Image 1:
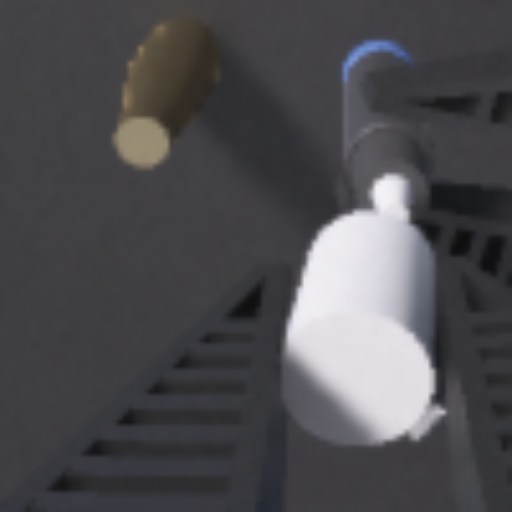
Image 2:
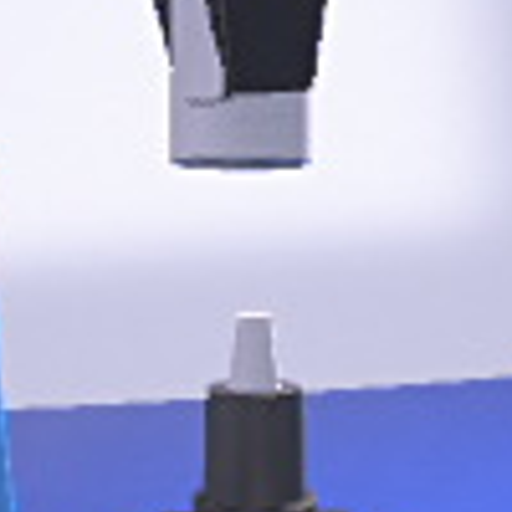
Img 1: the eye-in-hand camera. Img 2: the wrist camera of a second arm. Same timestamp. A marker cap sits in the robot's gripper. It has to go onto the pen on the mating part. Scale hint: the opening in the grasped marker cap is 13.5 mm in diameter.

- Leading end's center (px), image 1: (372, 269)
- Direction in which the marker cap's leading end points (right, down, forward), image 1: [0.07, -0.17, 0.98]
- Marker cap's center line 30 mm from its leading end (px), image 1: (354, 380)
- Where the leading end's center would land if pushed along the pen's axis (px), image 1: (369, 220)
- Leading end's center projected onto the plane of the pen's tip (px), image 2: (240, 310)
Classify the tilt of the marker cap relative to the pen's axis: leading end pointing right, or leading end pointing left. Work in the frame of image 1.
Right
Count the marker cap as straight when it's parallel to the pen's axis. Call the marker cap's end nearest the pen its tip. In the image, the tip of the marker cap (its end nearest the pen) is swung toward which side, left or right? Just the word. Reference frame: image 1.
right
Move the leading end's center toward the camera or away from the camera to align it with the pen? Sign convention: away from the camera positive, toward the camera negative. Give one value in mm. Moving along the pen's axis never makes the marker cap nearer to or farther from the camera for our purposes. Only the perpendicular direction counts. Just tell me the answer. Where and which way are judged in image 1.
-0.4
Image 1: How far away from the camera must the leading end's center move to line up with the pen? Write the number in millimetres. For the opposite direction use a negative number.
-0.4
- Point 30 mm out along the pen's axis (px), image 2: (254, 48)
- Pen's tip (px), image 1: (394, 215)
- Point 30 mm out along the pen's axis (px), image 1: (405, 310)
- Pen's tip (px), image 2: (254, 313)
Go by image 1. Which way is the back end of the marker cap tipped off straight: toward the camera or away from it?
The back end is tipped toward the camera.
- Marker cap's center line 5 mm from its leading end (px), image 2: (240, 122)
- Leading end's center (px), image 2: (240, 165)
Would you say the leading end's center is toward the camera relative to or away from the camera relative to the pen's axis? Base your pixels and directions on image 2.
Away
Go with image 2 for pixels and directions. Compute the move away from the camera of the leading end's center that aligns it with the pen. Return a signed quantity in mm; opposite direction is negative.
-3.3
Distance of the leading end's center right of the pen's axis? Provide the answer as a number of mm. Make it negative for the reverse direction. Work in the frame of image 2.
-1.6
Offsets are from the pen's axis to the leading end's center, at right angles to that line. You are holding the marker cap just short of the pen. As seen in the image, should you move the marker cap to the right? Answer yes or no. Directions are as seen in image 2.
Yes
